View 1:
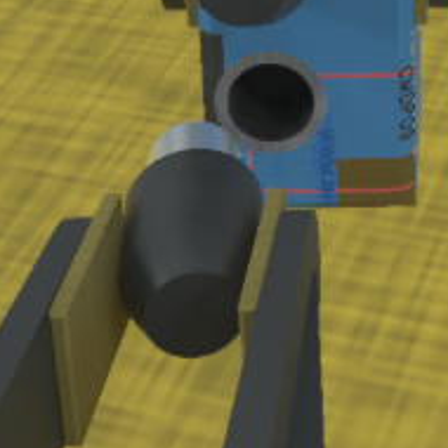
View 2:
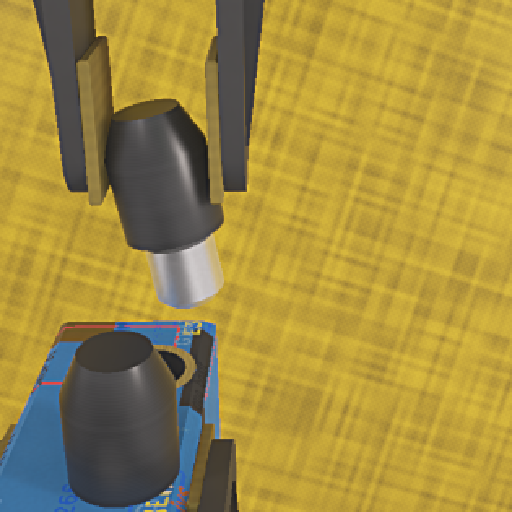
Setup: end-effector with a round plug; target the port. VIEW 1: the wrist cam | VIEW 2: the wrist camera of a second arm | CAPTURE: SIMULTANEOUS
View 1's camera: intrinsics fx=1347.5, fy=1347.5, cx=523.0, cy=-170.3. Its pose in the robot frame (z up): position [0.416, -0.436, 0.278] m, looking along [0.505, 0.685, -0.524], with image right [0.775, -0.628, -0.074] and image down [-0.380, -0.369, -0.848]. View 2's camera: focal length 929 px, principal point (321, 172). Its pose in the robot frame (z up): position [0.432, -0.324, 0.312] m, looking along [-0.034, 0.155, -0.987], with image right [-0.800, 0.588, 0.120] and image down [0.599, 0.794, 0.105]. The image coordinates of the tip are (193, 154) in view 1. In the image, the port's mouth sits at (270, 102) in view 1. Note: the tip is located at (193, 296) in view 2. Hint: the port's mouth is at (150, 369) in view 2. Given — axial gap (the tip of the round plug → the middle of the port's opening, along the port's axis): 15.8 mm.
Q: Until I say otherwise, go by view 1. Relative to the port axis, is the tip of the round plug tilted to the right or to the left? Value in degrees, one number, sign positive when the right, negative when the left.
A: -11

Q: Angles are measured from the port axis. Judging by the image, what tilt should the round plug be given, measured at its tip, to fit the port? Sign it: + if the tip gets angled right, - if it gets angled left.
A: 11°

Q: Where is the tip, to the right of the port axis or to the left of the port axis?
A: Left

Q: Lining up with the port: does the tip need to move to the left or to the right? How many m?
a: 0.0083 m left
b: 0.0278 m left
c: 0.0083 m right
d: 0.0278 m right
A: c

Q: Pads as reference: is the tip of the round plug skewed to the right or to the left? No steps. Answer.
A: Left
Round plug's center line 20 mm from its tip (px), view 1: (194, 234)
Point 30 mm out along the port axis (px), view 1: (241, 207)
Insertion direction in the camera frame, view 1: [-0.05, -0.26, 0.96]
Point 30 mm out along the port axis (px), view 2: (140, 226)
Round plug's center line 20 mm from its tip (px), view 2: (167, 197)
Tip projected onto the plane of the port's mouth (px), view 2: (196, 369)
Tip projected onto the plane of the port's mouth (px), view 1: (213, 103)
